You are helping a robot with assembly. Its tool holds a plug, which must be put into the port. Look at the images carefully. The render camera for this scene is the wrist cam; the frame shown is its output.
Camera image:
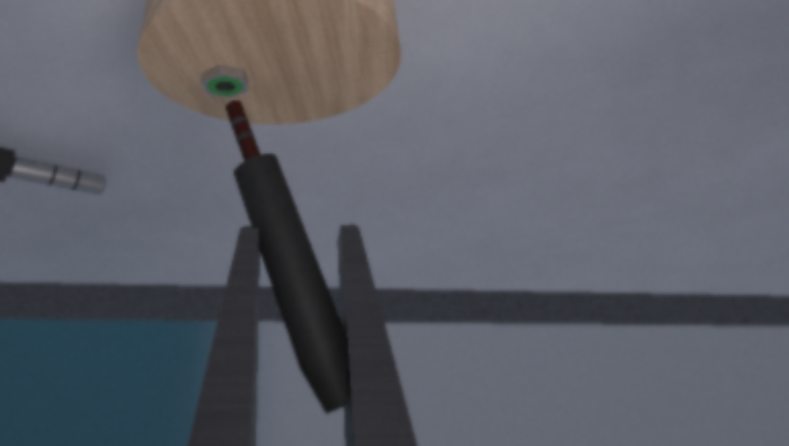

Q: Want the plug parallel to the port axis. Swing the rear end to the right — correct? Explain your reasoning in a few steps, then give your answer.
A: Tip at [232, 103]
50 mm back along its center line: [330, 371]
If it were straight, that would be at [214, 398]
The difference has a component of 115.7 px to the right
At about 6.52 px/mm, that's 115.7 / 6.52 = 17.7 mm
Its rear end leans asin(17.7 / 50) = 21° that way, so its tip points to the left
Answer: no
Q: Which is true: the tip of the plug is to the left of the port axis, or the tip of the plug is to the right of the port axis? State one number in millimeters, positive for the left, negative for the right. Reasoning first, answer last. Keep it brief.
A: Tip at [232, 103], port at [225, 86]
Gap along the axis ≈ 4.5 mm
Pushed straight in, it lands at [233, 83]
Its miss has a component of 8.5 px to the right
Scale that way ≈ 4.91 px/mm
Offset = 8.5 / 4.91 = 1.7 mm
Answer: -1.7
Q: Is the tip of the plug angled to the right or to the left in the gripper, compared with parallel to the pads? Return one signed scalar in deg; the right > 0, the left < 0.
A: -21
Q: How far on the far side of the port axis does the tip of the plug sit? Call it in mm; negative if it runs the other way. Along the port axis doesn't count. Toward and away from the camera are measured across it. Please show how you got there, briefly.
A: Tip at [232, 103], port at [225, 86]
Gap along the axis ≈ 4.5 mm
Pushed straight in, it lands at [233, 83]
Its miss has a component of 3.0 px nearer to the camera
Scale that way ≈ 2.47 px/mm
Offset = 3.0 / 2.47 = 1.2 mm
Answer: -1.2
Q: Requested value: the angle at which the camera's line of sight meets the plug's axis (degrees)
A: 62
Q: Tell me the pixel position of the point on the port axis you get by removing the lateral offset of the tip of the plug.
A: [223, 105]
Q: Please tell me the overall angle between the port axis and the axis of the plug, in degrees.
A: 21
